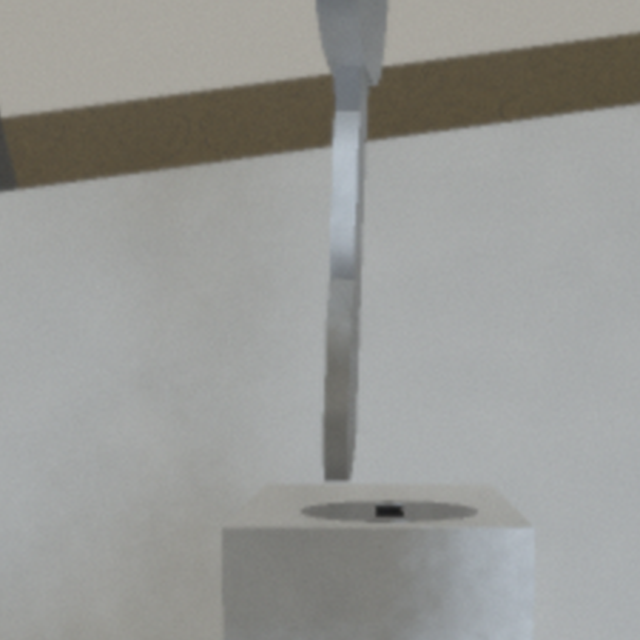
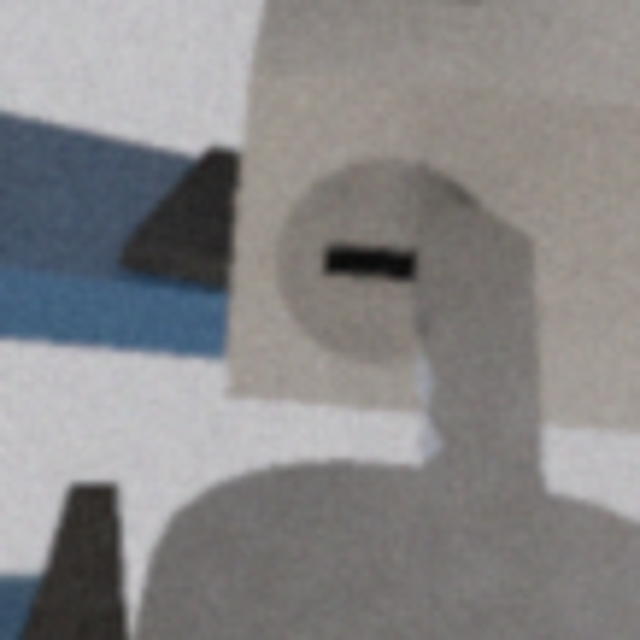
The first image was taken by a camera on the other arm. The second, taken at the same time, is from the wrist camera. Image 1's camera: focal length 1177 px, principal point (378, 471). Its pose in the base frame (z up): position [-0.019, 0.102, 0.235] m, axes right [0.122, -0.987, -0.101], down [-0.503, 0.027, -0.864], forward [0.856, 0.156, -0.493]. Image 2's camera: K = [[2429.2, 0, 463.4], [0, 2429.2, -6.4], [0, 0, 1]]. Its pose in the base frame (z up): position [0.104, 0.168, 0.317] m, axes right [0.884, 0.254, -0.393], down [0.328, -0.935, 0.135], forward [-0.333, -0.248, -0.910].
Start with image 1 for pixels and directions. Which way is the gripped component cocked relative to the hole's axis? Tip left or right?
Left
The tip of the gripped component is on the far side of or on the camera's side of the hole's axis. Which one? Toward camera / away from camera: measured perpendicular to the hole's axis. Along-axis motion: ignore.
Far side
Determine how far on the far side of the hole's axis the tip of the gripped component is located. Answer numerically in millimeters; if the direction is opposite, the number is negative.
4
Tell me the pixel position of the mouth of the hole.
(389, 511)
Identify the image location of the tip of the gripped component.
(337, 479)
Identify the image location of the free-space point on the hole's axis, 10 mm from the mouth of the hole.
(389, 379)
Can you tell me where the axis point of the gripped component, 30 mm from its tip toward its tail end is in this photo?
(350, 91)
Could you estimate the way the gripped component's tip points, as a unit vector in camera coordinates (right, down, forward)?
[-0.04, 0.99, 0.10]
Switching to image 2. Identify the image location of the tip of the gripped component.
(465, 221)
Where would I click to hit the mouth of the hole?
(388, 263)
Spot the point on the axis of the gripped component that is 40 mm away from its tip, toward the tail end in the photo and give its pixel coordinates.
(461, 607)
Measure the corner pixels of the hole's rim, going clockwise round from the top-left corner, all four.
(325, 241), (454, 253), (450, 285), (322, 274)
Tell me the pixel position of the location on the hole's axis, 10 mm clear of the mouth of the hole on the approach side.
(385, 336)
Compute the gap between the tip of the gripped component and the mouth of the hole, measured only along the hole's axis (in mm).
2 mm
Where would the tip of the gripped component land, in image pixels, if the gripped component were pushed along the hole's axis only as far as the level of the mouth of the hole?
(465, 208)
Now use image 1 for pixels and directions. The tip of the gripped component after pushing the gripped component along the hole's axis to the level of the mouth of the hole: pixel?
(337, 504)
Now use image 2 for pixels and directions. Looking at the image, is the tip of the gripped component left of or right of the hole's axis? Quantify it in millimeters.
Right, 5 mm
